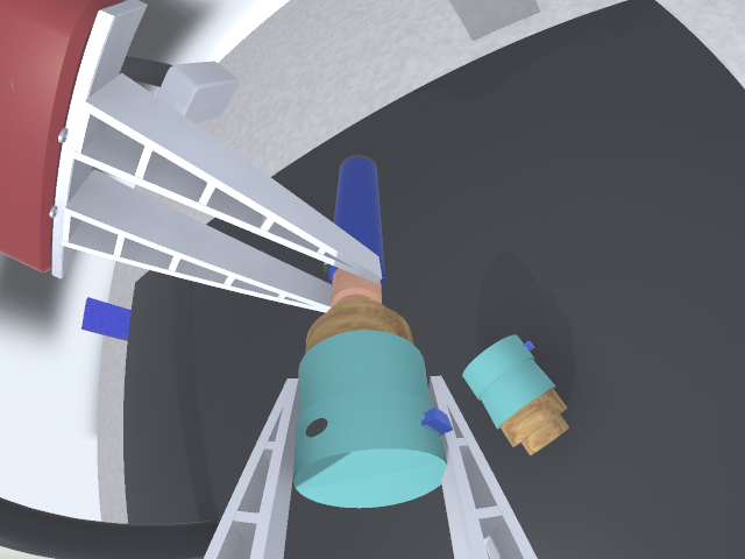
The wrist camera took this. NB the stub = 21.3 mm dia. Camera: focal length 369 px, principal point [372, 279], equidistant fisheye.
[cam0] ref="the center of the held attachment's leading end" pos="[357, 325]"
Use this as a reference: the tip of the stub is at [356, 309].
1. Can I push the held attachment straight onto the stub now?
No. Swing the held attachment's tail end 3 degrees left and 7 degrees farther from the camera, pivoting on its leading end. Move the held attachment 0.6 mm left. Then slide it straight on.
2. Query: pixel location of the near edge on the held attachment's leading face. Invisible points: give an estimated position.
[357, 297]
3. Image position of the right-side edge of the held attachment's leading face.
[393, 324]
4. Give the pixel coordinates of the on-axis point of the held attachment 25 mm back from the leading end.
[362, 374]
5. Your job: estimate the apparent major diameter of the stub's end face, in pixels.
43
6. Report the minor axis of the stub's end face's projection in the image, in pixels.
29
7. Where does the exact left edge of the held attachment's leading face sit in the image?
[322, 326]
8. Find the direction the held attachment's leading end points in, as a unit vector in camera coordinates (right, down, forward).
[-0.09, -0.59, 0.81]
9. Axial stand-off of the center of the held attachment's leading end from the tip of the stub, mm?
8.5 mm
